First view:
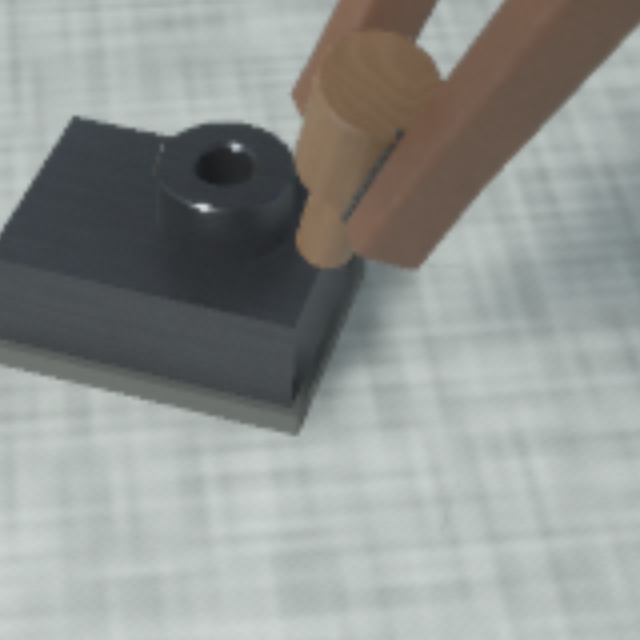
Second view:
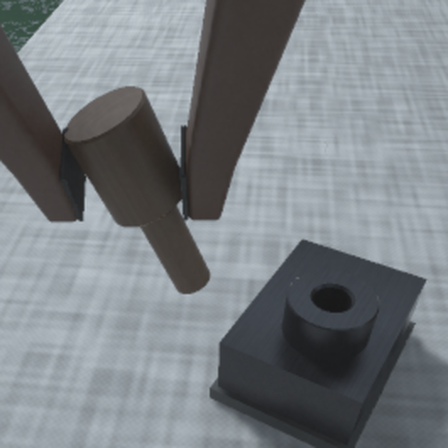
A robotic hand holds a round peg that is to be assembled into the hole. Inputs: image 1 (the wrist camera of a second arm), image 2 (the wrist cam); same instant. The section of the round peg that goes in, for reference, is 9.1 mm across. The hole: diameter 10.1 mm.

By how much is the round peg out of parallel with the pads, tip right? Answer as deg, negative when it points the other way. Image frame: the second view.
21
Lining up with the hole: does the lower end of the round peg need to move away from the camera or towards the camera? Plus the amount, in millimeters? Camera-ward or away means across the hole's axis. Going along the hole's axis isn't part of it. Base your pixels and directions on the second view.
away, 12.9 mm
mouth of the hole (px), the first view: (225, 163)
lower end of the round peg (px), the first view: (325, 241)
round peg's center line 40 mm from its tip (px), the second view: (111, 128)
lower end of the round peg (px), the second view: (192, 280)
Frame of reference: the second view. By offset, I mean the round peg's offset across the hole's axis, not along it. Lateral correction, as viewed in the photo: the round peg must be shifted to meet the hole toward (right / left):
Right
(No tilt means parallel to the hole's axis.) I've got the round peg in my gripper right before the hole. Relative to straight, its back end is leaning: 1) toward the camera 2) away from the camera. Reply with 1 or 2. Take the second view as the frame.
1
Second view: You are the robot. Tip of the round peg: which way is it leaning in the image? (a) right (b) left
a
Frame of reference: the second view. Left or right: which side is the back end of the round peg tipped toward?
Left
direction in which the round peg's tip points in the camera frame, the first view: [-0.14, 0.35, 0.92]
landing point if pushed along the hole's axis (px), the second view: (193, 318)
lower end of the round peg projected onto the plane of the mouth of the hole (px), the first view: (322, 301)
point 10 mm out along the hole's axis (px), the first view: (225, 115)
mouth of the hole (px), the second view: (332, 297)
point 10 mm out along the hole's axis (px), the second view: (340, 267)
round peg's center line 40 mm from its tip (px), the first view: (376, 96)
